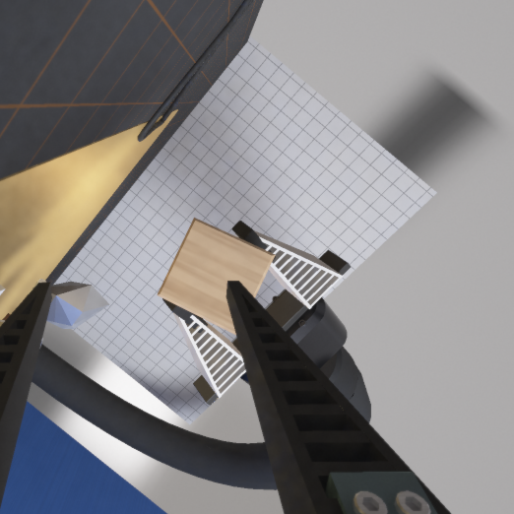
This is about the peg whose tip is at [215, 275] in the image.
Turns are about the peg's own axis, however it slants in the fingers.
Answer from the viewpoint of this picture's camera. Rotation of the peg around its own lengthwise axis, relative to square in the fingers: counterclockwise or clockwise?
counterclockwise
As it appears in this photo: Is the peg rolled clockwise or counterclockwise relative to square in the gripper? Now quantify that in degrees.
19° counterclockwise
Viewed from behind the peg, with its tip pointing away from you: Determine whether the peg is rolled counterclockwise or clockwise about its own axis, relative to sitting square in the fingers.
clockwise
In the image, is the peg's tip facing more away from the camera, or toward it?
toward
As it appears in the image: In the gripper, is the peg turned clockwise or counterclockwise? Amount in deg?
19° counterclockwise
